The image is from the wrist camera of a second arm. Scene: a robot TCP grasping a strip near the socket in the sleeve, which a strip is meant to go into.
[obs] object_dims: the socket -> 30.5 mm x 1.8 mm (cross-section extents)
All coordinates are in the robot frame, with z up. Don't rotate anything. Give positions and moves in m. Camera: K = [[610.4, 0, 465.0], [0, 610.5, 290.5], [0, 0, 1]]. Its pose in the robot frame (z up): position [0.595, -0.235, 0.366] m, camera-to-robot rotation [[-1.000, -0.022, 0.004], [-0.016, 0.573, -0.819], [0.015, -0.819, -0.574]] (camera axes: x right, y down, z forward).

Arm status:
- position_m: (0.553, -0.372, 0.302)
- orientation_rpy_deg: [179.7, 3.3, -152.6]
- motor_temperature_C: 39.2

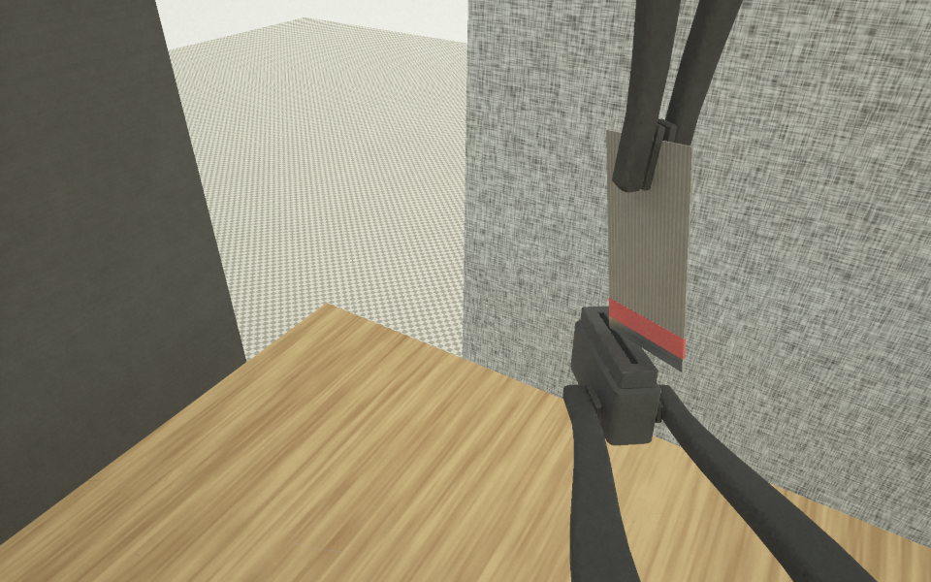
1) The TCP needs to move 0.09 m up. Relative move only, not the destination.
(0.000, 0.000, 0.090)
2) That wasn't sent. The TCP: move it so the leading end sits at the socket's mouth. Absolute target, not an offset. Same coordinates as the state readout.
(0.558, -0.381, 0.299)
